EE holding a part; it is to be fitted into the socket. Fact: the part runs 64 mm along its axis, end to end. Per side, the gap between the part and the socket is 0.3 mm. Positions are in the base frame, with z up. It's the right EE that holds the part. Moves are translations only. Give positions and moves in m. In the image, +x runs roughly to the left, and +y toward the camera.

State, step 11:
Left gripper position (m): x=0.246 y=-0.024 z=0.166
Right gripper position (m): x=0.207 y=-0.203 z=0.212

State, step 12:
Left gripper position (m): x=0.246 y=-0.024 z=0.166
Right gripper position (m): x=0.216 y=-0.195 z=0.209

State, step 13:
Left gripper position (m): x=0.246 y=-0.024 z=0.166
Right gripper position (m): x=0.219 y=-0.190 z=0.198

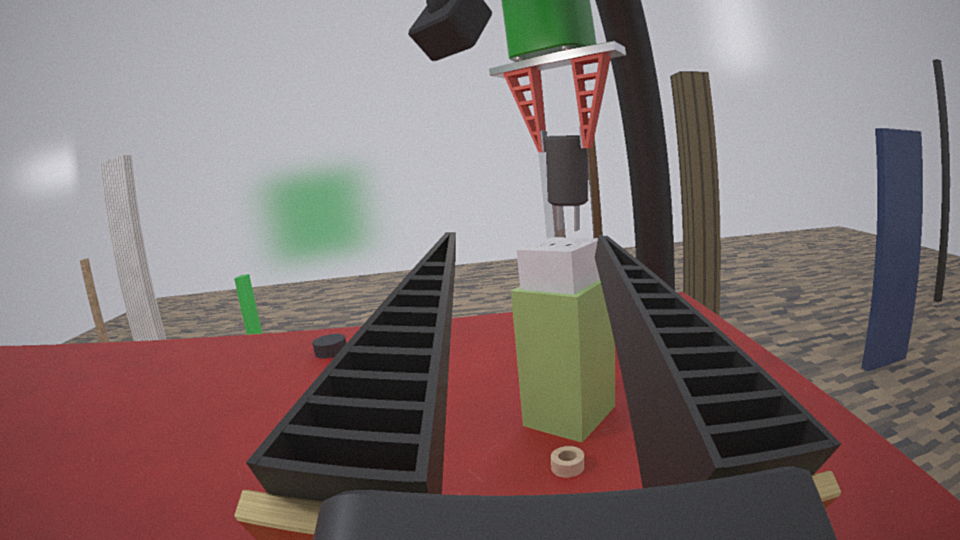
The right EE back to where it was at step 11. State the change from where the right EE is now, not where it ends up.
x=-0.012 y=-0.013 z=0.014

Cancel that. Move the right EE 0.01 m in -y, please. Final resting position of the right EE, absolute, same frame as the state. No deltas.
x=0.219 y=-0.200 z=0.198
